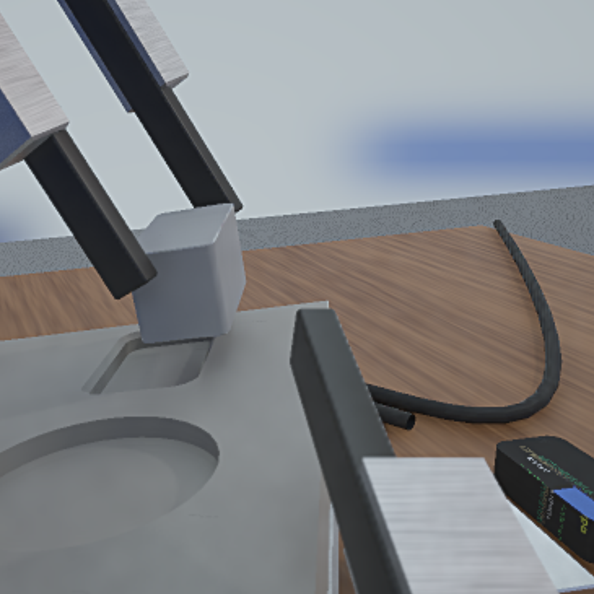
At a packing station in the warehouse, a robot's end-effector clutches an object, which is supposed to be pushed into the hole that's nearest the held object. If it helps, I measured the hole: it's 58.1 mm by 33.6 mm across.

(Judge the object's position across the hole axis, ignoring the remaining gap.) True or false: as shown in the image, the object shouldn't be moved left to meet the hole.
False

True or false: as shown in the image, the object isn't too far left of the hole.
True

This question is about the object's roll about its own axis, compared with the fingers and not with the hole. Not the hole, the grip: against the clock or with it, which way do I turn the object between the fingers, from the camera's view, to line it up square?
with

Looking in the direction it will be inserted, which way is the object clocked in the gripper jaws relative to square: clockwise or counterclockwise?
Counterclockwise

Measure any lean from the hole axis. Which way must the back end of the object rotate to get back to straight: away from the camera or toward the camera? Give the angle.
Away from the camera, 3°

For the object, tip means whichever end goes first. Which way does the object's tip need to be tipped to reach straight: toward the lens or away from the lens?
Toward the lens, by 3°.
